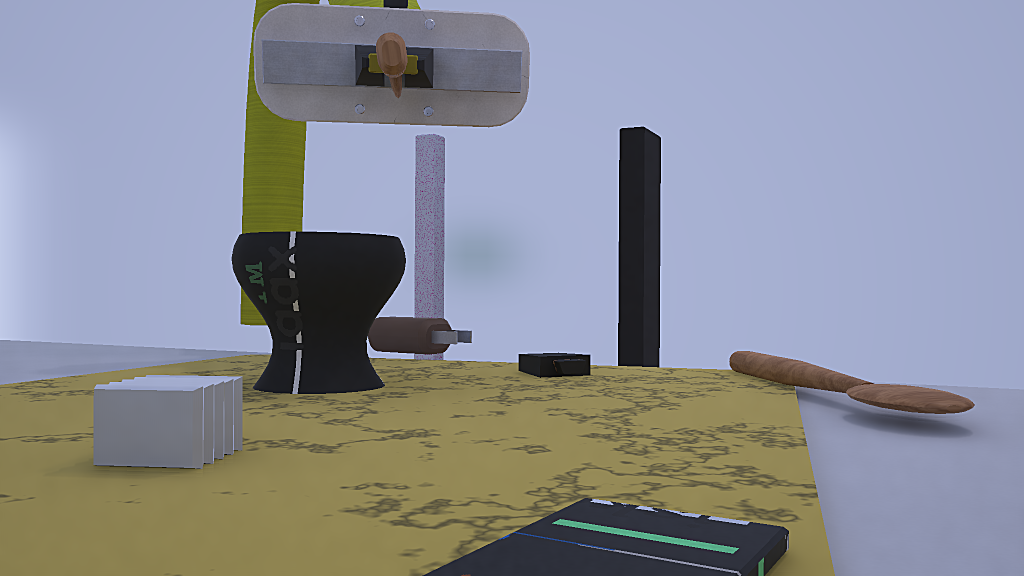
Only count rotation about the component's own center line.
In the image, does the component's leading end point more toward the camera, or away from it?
toward
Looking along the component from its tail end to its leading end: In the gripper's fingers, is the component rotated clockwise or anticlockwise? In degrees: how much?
8.5° clockwise
